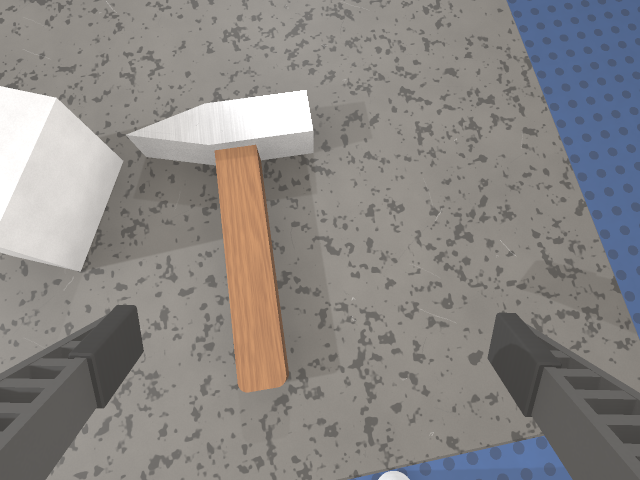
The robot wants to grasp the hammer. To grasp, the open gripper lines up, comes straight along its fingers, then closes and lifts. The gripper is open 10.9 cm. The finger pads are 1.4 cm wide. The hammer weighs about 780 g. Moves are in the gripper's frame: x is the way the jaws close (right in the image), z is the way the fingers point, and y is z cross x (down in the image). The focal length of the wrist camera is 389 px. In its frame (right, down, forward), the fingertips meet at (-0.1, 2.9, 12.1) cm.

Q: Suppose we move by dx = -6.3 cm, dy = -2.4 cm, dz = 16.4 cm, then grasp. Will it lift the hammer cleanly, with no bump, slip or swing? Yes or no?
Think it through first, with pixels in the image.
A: Open fingertips: (148, 163) and (307, 166)
Their height above the table: 1.5 cm
Way in: clear.
The fingers overlap it by 1.5 cm from their tips.
Width at the pads: 2.8 cm
Once gripped, the pads press on it head-on.
Weight: about 780 g
Center of mass: (242, 141)
The pads can hold that.
Answer: Yes
